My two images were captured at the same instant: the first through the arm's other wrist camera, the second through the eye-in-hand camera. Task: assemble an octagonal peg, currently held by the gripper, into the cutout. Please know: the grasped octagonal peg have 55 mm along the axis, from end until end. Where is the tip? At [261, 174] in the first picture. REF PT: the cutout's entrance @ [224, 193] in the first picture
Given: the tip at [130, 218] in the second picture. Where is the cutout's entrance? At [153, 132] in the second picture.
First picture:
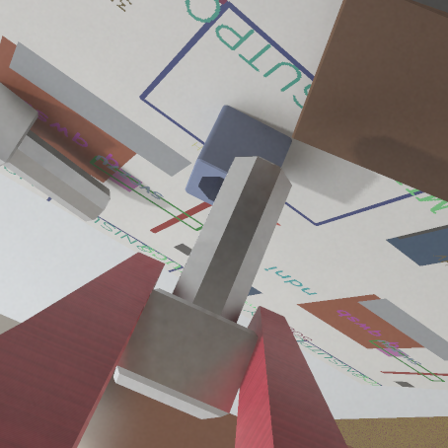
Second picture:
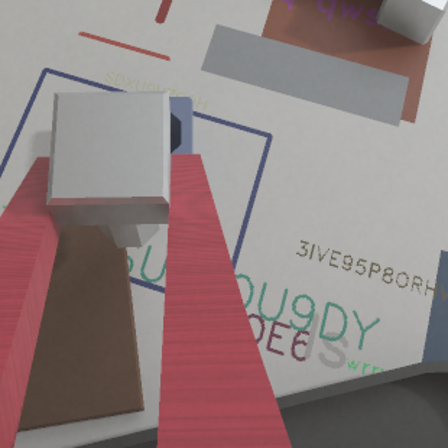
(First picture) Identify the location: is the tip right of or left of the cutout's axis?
Right
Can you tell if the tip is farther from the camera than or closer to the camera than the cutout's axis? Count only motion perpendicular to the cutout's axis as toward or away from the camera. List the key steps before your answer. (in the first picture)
The first picture: tip at [261, 174], cutout at [224, 193]
The second picture: tip at [130, 218], cutout at [153, 132]
Let g be the gap along the axis, d the offset away from the first picture's camera, and s the offset to the right in the first picture
s ≈ 6.4 mm
In the first picture it looks -7.6 mm out along the axis: 0.89 g + 0.46 d - 0.01 s = -7.6
In the second picture it looks -19.9 mm out along the axis: 0.35 g + 0.94 d + 0.08 s = -19.9
Solving: g = 3.4 mm, d = -23.0 mm
Answer: Closer
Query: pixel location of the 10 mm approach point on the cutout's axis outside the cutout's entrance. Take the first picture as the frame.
[210, 224]
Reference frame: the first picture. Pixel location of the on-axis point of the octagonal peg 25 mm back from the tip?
[221, 267]
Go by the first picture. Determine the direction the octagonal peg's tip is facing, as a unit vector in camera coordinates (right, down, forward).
[0.35, -0.86, 0.36]
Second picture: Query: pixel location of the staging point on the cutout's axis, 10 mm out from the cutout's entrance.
[151, 119]
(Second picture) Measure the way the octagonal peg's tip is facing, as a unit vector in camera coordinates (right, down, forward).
[-0.01, 0.45, 0.89]
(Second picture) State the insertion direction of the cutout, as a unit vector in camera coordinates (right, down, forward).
[-0.01, 0.45, 0.89]
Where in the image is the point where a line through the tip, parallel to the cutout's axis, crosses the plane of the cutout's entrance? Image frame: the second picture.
[131, 221]
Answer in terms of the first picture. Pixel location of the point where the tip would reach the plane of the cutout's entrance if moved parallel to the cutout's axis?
[266, 162]
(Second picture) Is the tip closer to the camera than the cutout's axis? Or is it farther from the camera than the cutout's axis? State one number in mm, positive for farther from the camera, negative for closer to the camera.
-21.9
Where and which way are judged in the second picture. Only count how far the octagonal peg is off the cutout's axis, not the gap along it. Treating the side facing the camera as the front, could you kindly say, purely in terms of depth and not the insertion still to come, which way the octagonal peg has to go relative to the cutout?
Toward the back
